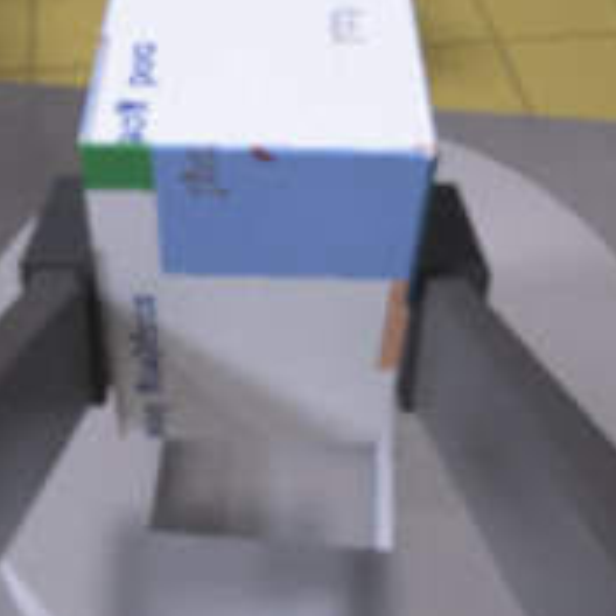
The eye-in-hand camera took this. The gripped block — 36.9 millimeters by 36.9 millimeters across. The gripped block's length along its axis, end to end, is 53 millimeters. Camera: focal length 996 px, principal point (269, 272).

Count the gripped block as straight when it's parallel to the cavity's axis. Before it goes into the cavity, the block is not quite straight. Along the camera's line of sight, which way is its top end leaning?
Away from the camera

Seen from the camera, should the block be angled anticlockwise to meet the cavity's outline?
No

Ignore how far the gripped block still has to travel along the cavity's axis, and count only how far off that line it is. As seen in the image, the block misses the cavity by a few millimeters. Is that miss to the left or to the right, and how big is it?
To the left, 5 mm

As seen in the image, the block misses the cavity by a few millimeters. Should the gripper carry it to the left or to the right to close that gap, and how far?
To the right, 5 mm

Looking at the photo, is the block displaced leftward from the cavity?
Yes
